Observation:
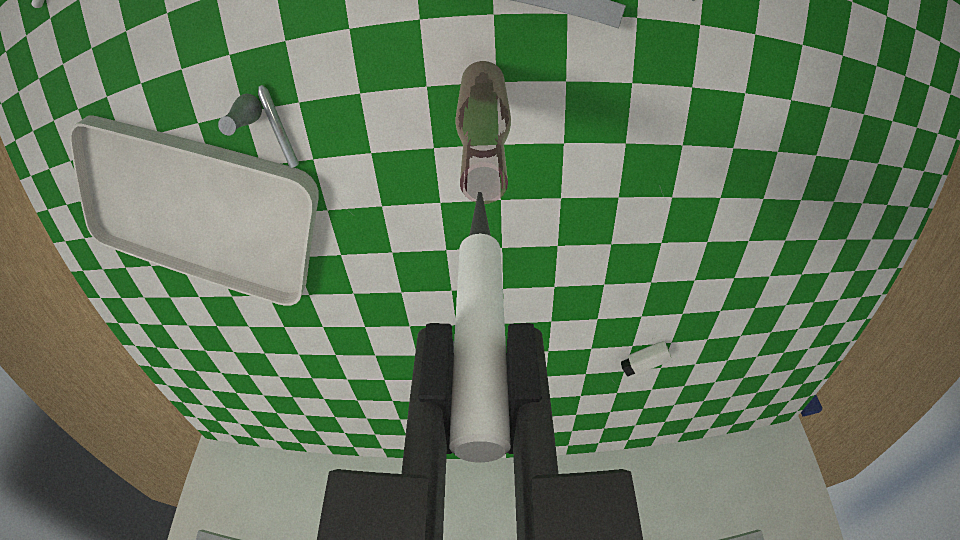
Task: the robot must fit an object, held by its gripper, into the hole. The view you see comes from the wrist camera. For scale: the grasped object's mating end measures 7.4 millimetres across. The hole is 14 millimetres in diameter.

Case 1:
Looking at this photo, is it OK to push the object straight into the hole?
Yes. It's lined up and straight, so slide it straight in.
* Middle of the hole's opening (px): [483, 184]
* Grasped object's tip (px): [479, 193]
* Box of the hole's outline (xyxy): [464, 166, 503, 200]
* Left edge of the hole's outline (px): [464, 184]
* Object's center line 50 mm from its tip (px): [479, 296]
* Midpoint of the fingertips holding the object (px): [479, 358]
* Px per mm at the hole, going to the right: 2.8
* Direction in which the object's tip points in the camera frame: [0.00, -0.65, 0.76]
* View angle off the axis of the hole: 29.3°
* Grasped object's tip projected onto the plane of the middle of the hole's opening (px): [480, 181]
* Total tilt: 0.2°
